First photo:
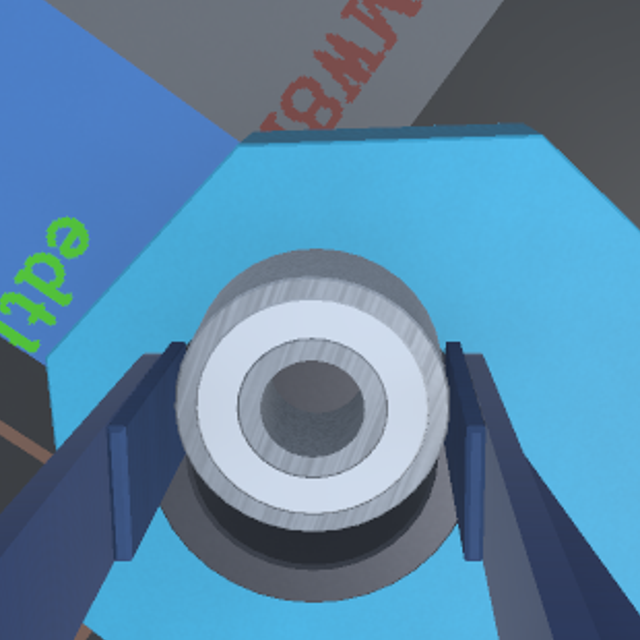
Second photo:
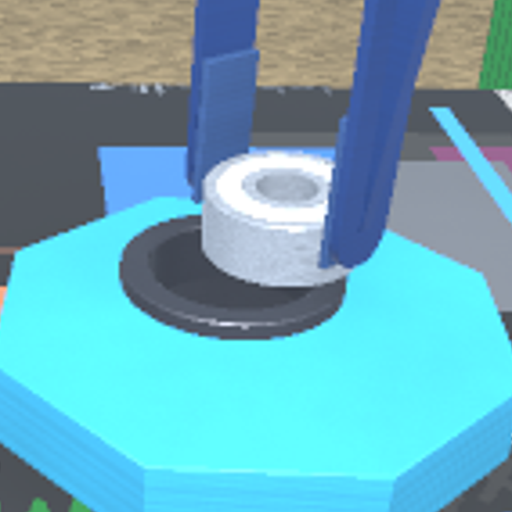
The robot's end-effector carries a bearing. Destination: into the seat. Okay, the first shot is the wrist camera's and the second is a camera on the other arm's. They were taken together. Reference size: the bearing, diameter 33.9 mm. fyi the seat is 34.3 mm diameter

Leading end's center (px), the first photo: (317,369)
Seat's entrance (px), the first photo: (312,456)
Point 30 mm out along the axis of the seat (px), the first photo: (295,573)
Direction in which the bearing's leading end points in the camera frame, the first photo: [-0.01, -0.26, 0.97]
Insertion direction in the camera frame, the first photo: [-0.01, -0.22, 0.98]
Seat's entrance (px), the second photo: (234,264)
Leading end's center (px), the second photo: (282,244)
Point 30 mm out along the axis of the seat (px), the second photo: (246,125)
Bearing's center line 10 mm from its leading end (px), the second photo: (286,201)
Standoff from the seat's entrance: 0.8 mm
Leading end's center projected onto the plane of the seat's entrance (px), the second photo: (281,247)
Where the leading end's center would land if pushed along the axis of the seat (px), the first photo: (318,367)
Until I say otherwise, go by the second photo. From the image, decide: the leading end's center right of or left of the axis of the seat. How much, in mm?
9.4 mm right
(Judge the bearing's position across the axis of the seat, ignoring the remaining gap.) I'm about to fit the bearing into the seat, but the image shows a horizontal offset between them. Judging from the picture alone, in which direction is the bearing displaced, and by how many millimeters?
Right, 9.4 mm.
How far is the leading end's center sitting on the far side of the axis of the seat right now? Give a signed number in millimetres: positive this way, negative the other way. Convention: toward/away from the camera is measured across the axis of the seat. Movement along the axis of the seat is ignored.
9.1
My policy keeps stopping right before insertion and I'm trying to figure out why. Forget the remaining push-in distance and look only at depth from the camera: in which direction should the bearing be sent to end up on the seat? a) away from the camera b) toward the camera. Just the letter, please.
b
